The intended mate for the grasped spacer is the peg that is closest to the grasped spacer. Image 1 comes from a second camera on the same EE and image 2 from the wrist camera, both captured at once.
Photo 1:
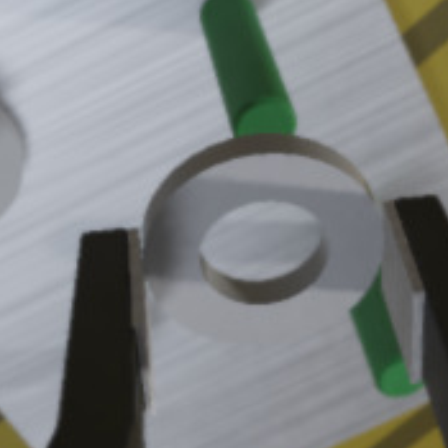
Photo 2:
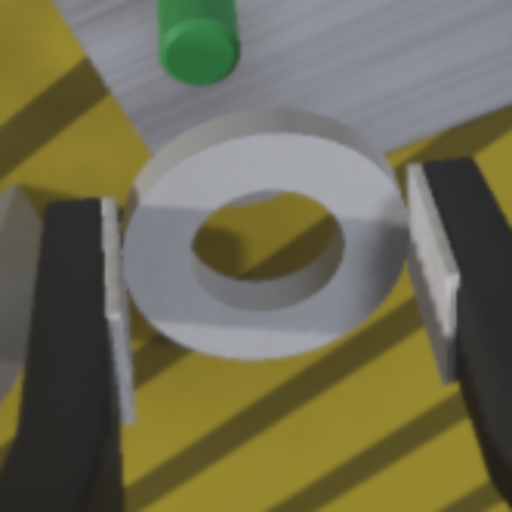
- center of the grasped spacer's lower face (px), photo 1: [260, 230]
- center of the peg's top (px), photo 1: [265, 128]
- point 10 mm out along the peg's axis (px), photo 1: [278, 168]
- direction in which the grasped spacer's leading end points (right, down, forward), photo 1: [-0.13, -0.55, 0.83]
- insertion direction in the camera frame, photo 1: [-0.18, -0.51, 0.84]
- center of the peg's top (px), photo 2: [200, 56]
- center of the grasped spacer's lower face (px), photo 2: [262, 223]
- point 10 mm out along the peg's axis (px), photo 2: [203, 112]
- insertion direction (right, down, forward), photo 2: [-0.08, -0.58, 0.81]
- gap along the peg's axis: 0.0254 m
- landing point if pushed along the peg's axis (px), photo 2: [245, 69]
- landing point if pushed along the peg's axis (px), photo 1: [228, 119]

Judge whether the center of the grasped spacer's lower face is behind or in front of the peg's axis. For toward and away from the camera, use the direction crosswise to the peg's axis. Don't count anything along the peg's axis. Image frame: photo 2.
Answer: behind

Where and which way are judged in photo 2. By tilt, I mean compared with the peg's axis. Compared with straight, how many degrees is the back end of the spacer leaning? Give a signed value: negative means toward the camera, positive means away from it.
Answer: -2°

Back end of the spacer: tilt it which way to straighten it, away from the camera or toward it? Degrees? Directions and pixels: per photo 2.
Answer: Away from the camera, 2°

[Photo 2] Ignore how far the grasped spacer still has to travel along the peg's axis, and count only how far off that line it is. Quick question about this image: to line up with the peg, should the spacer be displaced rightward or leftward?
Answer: It should be displaced leftward.

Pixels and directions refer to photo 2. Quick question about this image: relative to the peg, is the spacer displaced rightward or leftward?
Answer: It's displaced rightward.

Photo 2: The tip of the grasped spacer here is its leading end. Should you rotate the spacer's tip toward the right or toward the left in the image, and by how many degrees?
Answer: Toward the right, 3°

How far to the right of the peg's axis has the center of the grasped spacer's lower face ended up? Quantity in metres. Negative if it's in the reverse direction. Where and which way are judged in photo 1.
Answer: -0.0043

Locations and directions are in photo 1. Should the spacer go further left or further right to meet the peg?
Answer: right

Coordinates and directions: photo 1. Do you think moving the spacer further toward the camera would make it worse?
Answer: Yes

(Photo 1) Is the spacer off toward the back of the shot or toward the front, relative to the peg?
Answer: Toward the front
